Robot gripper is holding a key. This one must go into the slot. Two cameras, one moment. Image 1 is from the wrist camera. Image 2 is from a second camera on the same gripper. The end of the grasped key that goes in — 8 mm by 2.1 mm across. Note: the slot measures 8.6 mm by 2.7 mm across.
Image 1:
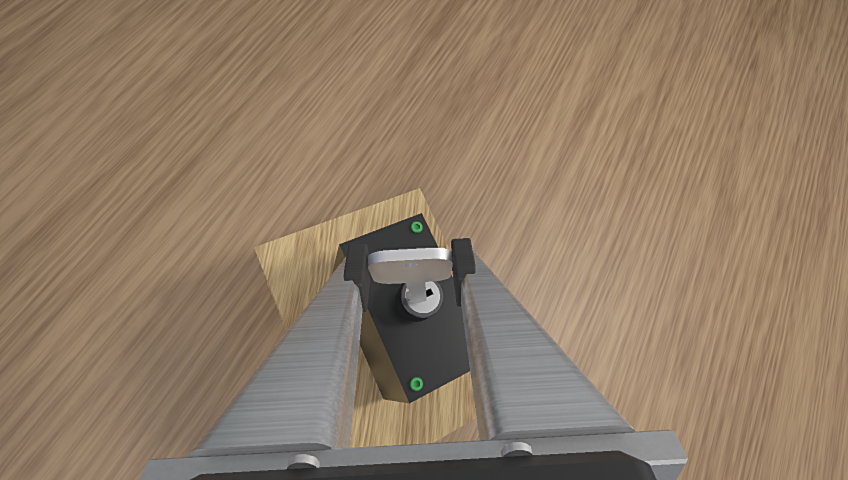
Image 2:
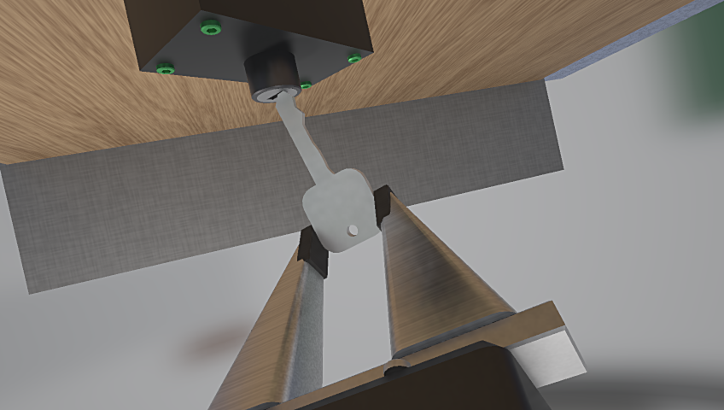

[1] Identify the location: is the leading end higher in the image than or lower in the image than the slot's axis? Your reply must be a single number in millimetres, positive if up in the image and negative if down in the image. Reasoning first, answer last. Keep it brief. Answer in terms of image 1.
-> Leading end at [416, 300], slot at [422, 295]
Gap along the axis ≈ 0.5 mm
Pushed straight in, it lands at [415, 300]
Its miss has a component of 5.5 px down in the image
Scale that way ≈ 2.52 px/mm
Offset = 5.5 / 2.52 = 2.2 mm
Final answer: -2.2

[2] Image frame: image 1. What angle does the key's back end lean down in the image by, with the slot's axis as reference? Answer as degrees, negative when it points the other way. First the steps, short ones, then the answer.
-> Leading end at [416, 300]
50 mm back along its center line: [410, 262]
If it were straight, that would be at [455, 270]
The difference has a component of 6.9 px up in the image
At about 3.36 px/mm, that's 6.9 / 3.36 = 2.1 mm
Its back end leans asin(2.1 / 50) = 2° that way, so its leading end points down in the image
Final answer: -2

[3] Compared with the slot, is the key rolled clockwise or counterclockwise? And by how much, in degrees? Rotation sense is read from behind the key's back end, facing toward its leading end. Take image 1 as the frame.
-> clockwise, 23°

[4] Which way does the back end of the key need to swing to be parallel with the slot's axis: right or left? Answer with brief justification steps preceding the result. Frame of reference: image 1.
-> Leading end at [416, 300]
50 mm back along its center line: [410, 262]
If it were straight, that would be at [455, 270]
The difference has a component of 43.2 px left
At about 3.35 px/mm, that's 43.2 / 3.35 = 12.9 mm
Its back end leans asin(12.9 / 50) = 15° that way, so its leading end points right
Final answer: right
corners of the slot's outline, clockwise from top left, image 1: [411, 296], [430, 288], [433, 294], [414, 302]
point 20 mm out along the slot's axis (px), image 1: [436, 285]
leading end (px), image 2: [282, 93]
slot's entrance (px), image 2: [277, 95]
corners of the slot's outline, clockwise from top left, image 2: [266, 99], [281, 90], [288, 91], [272, 99]
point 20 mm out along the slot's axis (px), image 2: [289, 151]
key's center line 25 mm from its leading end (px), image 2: [316, 158]
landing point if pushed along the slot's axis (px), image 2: [281, 91]
